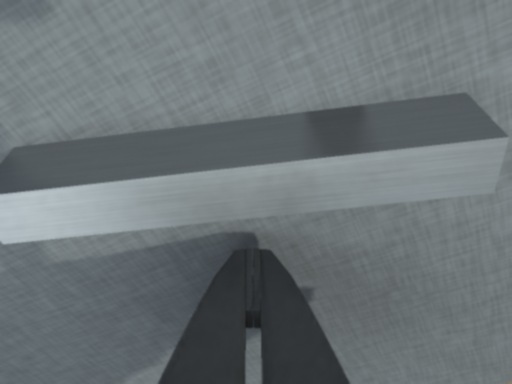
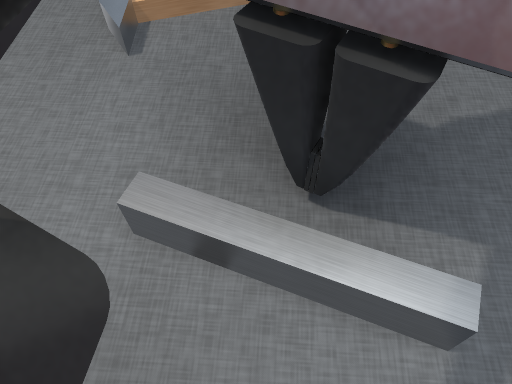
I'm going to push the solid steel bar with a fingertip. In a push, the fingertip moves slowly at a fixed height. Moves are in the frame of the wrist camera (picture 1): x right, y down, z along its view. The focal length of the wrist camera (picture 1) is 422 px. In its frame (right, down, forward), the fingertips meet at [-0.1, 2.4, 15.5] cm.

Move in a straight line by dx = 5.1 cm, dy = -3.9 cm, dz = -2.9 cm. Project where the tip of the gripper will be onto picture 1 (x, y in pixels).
[421, 143]

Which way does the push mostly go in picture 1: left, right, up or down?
right

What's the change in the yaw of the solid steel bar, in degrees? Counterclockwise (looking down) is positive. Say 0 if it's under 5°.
11
